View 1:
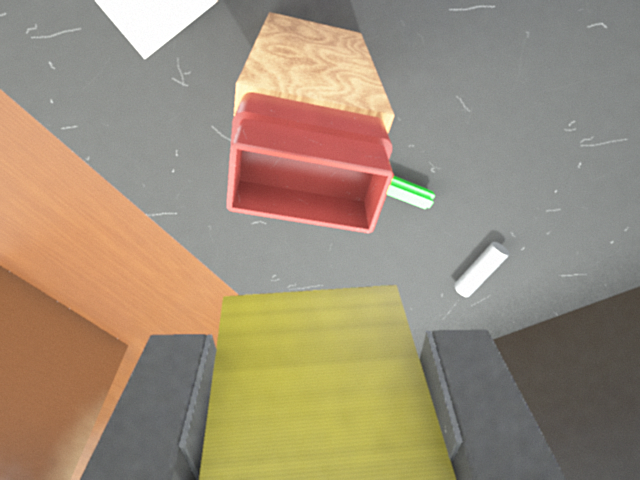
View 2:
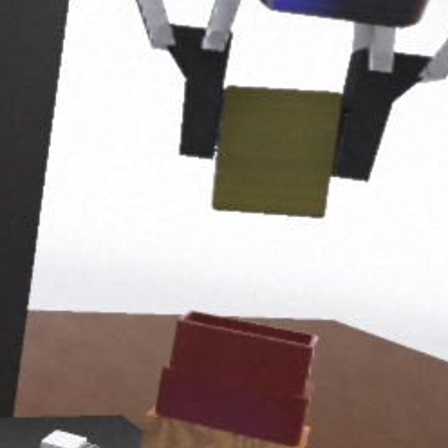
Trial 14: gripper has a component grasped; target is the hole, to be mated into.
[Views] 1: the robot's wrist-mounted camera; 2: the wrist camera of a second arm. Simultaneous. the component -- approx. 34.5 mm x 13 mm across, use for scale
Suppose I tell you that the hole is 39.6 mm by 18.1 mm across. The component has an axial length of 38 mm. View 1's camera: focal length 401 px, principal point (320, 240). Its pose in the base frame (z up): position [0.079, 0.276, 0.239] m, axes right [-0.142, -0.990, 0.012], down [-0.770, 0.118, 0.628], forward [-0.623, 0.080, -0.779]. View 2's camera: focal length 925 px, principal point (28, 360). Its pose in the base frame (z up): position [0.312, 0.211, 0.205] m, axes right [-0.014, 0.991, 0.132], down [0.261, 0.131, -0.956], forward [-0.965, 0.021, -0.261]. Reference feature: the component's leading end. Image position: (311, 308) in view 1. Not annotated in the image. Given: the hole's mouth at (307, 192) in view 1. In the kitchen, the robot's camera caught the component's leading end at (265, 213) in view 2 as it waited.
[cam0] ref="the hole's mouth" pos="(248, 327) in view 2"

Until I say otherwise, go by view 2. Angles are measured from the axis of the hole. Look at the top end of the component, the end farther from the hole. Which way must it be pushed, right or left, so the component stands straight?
Right
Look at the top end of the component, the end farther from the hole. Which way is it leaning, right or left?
Left
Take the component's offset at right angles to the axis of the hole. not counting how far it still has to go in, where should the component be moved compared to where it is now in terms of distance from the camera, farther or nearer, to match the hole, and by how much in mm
nearer, 6 mm
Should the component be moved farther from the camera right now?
No
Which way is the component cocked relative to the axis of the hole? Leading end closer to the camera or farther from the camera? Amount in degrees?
2° closer
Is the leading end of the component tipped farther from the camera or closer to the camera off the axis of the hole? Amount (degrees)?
2° closer
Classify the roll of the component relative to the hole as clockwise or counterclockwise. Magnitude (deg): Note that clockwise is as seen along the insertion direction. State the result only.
12° counterclockwise
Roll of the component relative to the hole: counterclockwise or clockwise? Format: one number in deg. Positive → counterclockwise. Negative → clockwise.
12
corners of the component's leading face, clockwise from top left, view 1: (228, 295), (390, 285), (385, 319), (236, 330)
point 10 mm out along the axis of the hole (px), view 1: (307, 213)
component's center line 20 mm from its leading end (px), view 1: (318, 398)
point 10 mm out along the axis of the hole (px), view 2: (254, 297)
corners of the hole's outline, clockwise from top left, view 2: (182, 319), (192, 311), (313, 335), (309, 345)
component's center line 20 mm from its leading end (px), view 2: (273, 149)
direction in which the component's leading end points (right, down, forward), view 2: [-0.07, 0.97, 0.21]
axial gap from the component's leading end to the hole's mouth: 36 mm
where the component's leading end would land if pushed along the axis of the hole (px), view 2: (243, 323)
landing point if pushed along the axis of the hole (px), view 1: (311, 211)
